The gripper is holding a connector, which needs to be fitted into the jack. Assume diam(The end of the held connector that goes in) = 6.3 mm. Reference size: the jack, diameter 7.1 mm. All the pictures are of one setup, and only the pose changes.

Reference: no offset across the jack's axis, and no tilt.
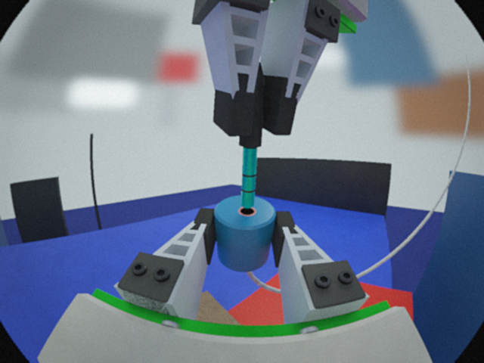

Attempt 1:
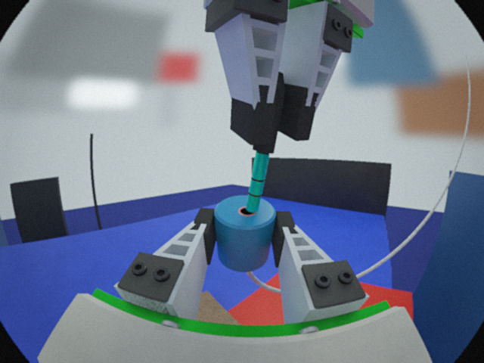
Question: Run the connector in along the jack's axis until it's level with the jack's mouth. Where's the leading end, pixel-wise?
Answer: [251, 211]
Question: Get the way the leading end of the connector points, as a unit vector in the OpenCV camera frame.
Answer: [-0.15, 0.93, 0.34]
